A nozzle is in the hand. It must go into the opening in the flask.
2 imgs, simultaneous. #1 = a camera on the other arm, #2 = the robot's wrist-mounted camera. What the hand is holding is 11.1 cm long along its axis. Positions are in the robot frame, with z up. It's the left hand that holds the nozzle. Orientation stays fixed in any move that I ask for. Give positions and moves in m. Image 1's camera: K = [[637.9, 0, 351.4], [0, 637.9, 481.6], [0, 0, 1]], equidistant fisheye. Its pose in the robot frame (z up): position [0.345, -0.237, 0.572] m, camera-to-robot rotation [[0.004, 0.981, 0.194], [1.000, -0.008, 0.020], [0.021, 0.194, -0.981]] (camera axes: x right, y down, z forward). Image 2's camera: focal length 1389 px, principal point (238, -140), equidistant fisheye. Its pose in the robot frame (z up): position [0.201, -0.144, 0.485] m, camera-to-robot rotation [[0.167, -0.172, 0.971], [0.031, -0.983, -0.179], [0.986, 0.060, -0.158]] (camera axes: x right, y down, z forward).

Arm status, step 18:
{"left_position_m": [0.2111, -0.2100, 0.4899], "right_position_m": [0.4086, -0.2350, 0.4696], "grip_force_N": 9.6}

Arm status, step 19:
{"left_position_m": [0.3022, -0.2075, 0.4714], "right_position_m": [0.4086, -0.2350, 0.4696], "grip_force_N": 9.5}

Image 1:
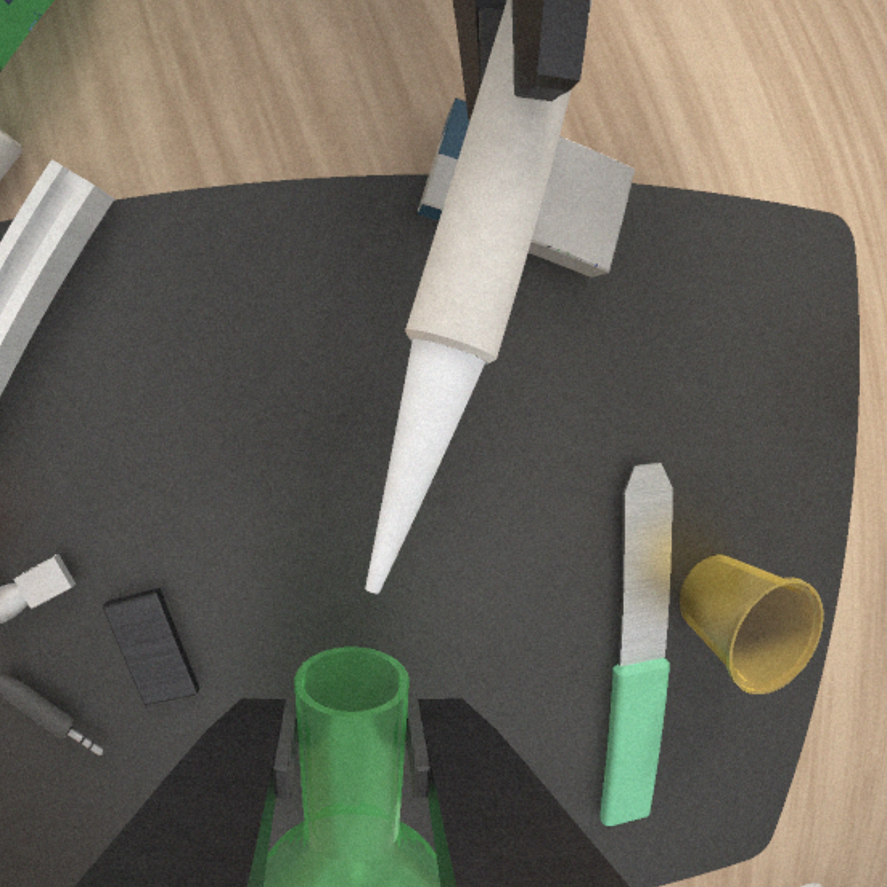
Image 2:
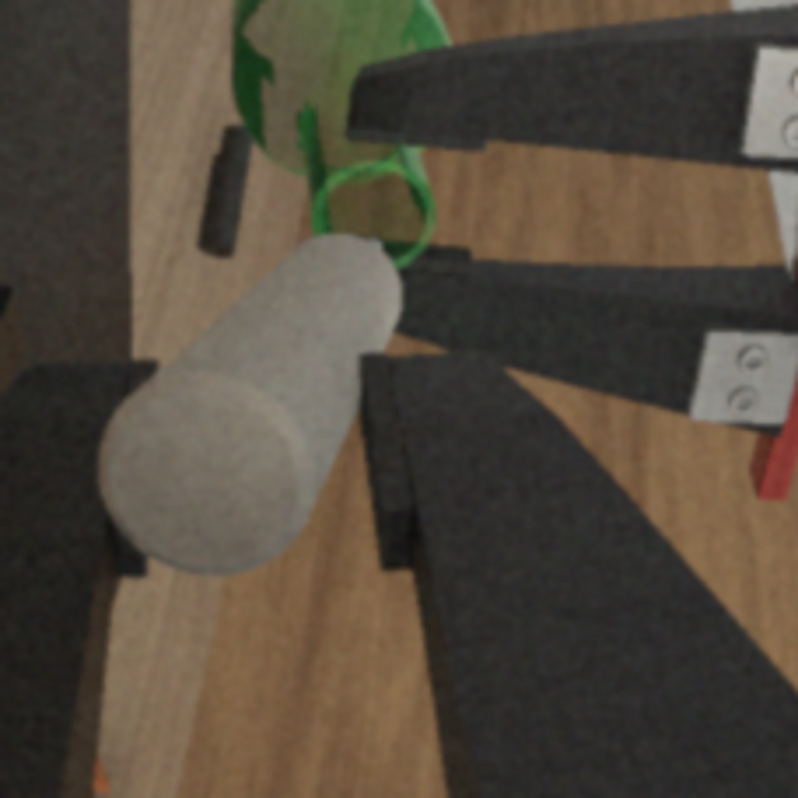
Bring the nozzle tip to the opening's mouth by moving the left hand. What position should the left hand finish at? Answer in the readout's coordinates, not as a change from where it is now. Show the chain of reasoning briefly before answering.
Now at [0.3022, -0.2075, 0.4714]
Move by [0.0168, -0.0033, -0.0010]
x: 0.3022 + 0.0168 = 0.3190
y: -0.2075 - 0.0033 = -0.2108
z: 0.4714 - 0.0010 = 0.4704
Answer: [0.3190, -0.2108, 0.4704]

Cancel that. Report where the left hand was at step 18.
[0.2111, -0.2100, 0.4899]

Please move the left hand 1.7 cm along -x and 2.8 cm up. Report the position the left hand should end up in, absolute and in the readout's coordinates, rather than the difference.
[0.2852, -0.2075, 0.4994]
